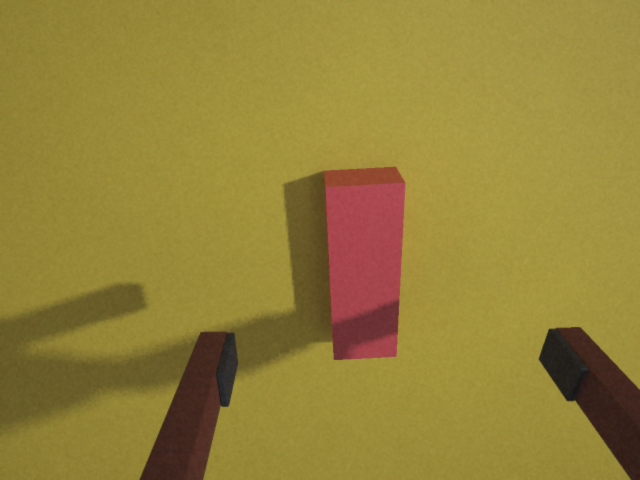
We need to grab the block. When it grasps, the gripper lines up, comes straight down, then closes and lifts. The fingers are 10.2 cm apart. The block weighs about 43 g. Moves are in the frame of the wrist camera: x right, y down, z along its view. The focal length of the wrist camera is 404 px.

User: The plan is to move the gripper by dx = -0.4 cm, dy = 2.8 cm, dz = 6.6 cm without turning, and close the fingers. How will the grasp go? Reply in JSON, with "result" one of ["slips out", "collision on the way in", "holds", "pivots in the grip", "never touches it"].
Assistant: {"result": "never touches it"}

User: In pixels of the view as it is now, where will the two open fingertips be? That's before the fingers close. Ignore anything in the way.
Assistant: (255, 368) and (461, 365)

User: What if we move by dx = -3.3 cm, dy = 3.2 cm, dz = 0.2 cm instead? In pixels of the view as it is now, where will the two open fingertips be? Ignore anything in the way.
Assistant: (138, 442) and (441, 437)

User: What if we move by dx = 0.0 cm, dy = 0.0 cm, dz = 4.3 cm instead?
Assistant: (256, 321) and (489, 318)

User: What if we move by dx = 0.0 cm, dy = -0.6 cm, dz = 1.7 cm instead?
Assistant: (246, 319) and (518, 316)

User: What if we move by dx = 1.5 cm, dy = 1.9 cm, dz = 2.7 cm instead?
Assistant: (289, 378) and (543, 374)

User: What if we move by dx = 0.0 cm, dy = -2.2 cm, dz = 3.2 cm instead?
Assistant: (252, 273) and (500, 271)

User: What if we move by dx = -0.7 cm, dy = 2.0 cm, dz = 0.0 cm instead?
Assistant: (215, 407) and (521, 402)

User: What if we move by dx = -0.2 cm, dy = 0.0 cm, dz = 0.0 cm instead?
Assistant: (231, 347) and (537, 343)
